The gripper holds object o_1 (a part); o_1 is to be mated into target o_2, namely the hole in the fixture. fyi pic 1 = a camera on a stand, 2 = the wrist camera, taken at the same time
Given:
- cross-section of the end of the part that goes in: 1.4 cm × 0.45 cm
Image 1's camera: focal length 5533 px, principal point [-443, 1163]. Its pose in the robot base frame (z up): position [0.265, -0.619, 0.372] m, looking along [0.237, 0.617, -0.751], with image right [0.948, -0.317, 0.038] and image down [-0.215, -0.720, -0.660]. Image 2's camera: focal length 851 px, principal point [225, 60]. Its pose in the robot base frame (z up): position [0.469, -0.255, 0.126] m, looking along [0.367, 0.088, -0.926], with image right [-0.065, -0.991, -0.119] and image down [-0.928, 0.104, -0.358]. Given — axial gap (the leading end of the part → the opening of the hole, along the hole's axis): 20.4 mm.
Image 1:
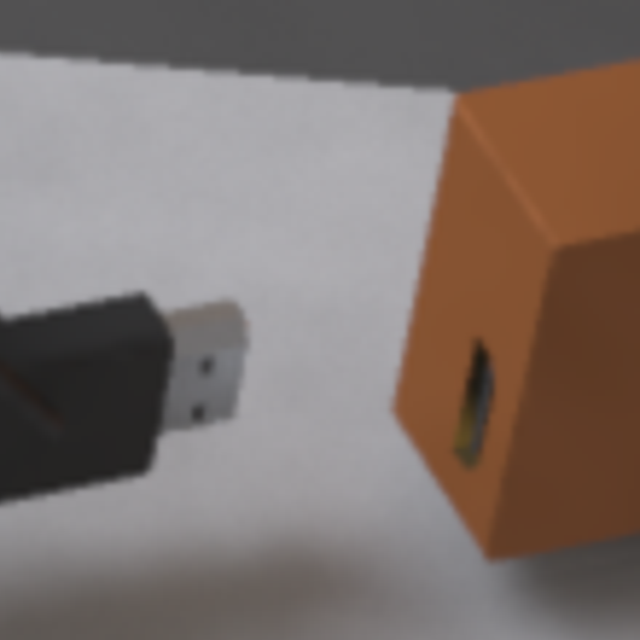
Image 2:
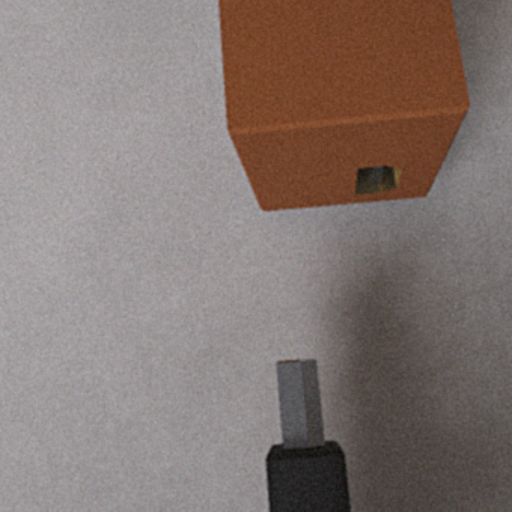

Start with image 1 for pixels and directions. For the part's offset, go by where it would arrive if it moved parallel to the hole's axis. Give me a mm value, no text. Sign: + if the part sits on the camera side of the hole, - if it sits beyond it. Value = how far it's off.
-8.4
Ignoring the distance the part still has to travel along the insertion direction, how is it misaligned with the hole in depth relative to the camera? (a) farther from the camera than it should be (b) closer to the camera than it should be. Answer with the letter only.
a
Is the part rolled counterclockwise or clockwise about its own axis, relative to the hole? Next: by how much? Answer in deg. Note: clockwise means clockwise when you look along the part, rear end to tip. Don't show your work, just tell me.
clockwise, 2°
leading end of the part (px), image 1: [234, 366]
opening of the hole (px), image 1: [475, 409]
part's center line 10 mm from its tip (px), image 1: [139, 385]
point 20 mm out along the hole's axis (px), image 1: [286, 447]
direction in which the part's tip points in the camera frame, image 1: [0.95, -0.21, 0.24]
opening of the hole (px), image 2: [377, 180]
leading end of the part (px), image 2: [296, 361]
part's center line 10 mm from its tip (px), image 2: [305, 456]
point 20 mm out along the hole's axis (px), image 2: [400, 350]
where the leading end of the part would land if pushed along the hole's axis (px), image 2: [280, 188]
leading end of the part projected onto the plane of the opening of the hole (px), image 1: [424, 329]
